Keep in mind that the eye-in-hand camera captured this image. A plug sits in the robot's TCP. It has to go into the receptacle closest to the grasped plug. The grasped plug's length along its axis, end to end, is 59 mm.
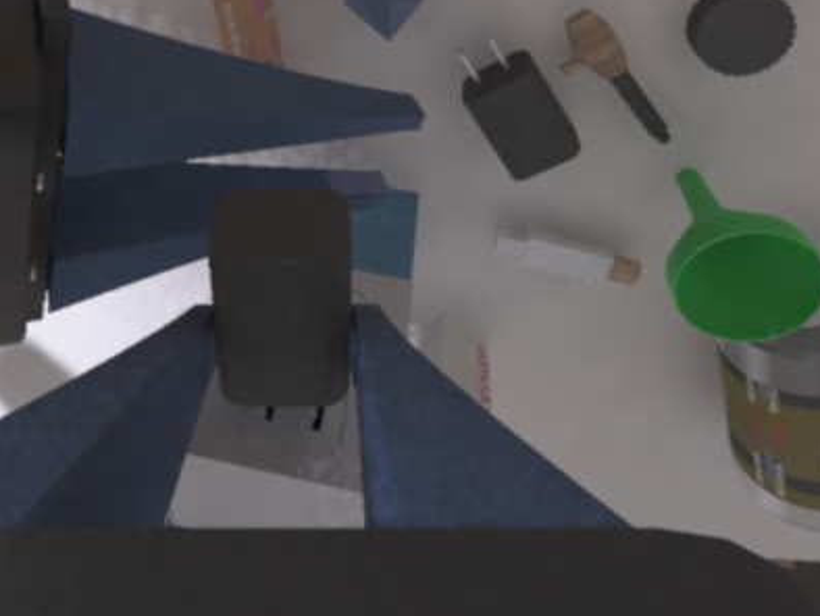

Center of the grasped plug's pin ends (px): (288,408)
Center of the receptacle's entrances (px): (294,413)
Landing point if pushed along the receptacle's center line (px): (288,412)

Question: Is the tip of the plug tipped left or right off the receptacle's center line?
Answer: Right

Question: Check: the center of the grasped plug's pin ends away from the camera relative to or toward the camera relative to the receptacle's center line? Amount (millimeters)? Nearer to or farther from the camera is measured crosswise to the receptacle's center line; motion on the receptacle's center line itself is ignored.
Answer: 0 mm

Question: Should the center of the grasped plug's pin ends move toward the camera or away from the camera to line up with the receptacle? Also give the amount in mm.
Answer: 0 mm

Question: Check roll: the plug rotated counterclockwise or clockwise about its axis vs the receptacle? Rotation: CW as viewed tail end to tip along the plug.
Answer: Counterclockwise
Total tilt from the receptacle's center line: 5.3 degrees
